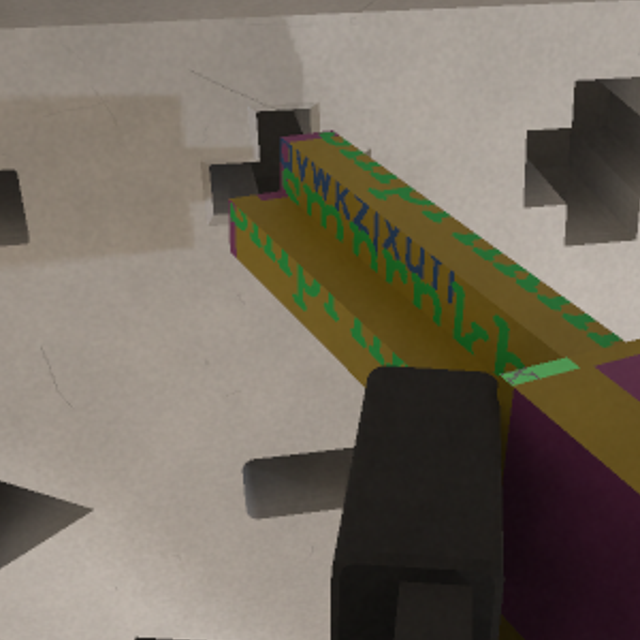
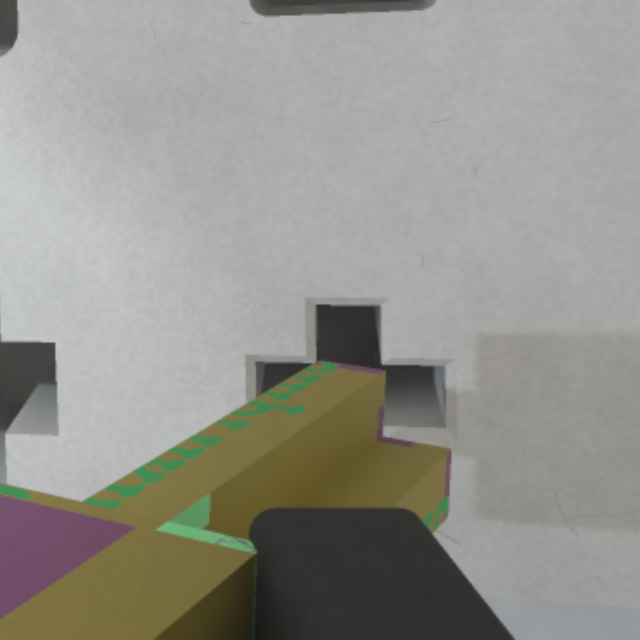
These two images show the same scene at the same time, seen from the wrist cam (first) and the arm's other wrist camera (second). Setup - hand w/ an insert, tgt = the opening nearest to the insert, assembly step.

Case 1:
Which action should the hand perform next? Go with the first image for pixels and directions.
Swing the insert's back end 17° left and 8° to the near side, pivoting on its tip. Twist it 3° counterclockwise, as seen from its back end. Shift the insert 1 mm left and 2 mm to the far side. Then push it straight in.
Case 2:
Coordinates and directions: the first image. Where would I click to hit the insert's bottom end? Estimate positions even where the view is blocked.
(306,213)
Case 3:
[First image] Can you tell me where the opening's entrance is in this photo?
(288,187)
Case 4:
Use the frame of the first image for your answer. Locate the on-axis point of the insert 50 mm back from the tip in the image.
(568,437)
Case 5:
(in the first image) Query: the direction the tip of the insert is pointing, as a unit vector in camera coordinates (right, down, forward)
[-0.52, -0.50, 0.69]
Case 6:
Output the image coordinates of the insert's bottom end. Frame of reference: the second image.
(347,462)
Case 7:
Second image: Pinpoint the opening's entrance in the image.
(349,397)
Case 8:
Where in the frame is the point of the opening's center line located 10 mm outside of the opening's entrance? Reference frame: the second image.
(351,428)
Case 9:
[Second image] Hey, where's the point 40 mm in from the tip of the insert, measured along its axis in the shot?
(166,610)
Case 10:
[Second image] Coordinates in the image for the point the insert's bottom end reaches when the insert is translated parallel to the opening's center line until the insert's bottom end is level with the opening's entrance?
(345,416)
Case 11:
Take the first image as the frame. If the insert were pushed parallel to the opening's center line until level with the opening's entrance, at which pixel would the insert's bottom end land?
(291,171)
